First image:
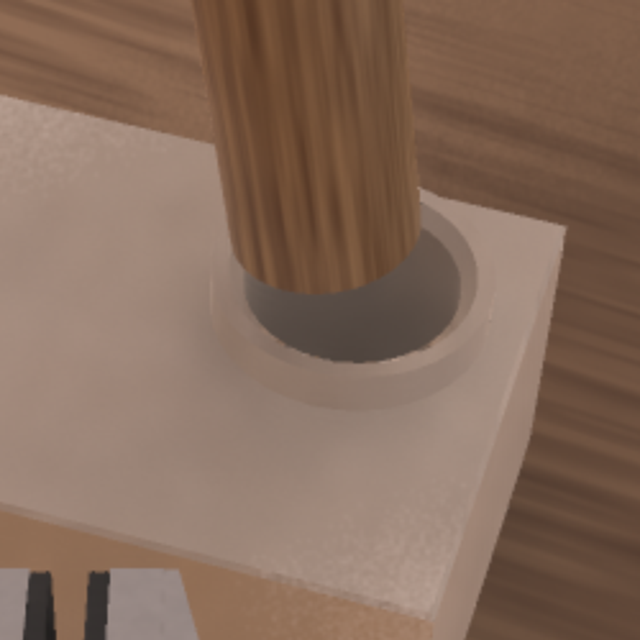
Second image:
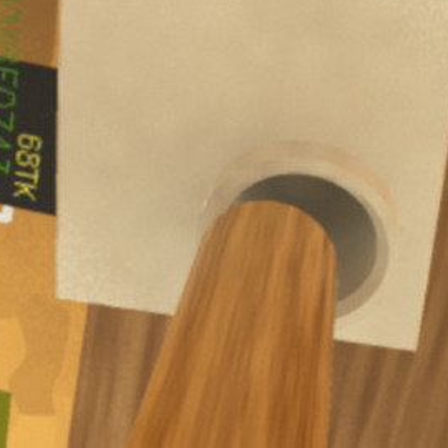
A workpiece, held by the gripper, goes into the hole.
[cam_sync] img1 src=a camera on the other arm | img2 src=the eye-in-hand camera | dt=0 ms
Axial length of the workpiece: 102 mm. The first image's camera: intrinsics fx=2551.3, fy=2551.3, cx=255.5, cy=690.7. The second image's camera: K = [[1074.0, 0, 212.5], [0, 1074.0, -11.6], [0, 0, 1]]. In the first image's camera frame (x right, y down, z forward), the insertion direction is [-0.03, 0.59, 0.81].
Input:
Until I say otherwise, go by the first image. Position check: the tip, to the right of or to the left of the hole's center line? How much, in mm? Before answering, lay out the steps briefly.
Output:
Tip at (325,227), hole at (353,271)
Gap along the axis ≈ 11.5 mm
Pushed straight in, it lands at (321,291)
Its miss has a component of 30.7 px to the left
Scale that way ≈ 7.59 px/mm
Offset = 30.7 / 7.59 = 4.0 mm
Answer: Left, 4.0 mm
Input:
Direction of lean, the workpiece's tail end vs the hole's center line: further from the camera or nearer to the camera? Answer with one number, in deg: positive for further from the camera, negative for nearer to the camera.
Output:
2
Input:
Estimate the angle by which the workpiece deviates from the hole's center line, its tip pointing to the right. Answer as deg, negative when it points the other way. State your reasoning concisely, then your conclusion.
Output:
Tip at (325,227)
30 mm back along its center line: (301,36)
If it were straight, that would be at (338,40)
The difference has a component of 36.9 px to the left
At about 8.46 px/mm, that's 36.9 / 8.46 = 4.4 mm
Its tail end leans asin(4.4 / 30) = 8° that way, so its tip points to the right
Answer: 8
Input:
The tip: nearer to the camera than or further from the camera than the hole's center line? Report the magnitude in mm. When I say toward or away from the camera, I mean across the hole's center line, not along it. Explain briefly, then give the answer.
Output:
The first image: tip at (325,227), hole at (353,271)
The second image: tip at (266,267), hole at (297,248)
Let g be the gap along the axis, d the offset away from the first image's camera, and s the offset to the right in the first image
s ≈ -4.0 mm
In the first image it looks 5.3 mm out along the axis: 0.71 g + 0.7 d + 0.01 s = 5.3
In the second image it looks -4.9 mm across the axis (right is positive): 0.97 d + 0.24 s = -4.9
Solving: g = 11.5 mm, d = -4.1 mm
Answer: Nearer, 4.1 mm
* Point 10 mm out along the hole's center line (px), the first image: (357,216)
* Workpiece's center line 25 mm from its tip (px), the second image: (251,341)
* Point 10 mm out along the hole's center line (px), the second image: (293,280)
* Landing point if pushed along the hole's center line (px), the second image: (273,230)
